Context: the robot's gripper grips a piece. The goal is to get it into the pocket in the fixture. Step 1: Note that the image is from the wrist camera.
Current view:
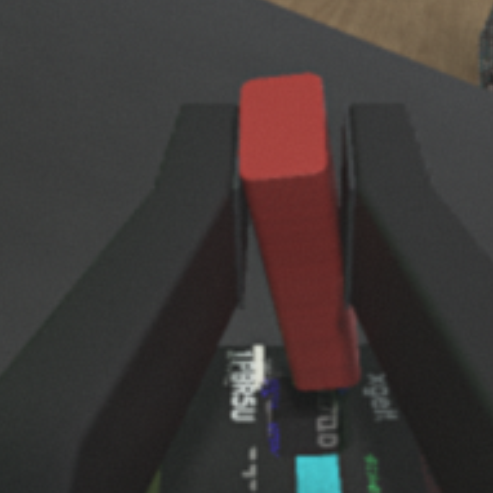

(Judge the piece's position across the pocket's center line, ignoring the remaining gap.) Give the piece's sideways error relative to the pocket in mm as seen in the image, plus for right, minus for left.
+3.4 mm
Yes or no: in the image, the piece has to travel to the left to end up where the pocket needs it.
Yes
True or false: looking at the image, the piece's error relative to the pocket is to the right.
True
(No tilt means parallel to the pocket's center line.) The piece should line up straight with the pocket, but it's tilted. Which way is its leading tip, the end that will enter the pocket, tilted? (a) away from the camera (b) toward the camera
a
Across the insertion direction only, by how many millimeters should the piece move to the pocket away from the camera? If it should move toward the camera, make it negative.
-2.8 mm
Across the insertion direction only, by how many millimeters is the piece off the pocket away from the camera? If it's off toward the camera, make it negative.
+2.8 mm
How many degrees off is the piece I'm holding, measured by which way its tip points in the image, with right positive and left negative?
7.3°
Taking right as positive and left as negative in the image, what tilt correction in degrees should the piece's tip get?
-7.3°
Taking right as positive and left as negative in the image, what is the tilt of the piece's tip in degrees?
7.3°
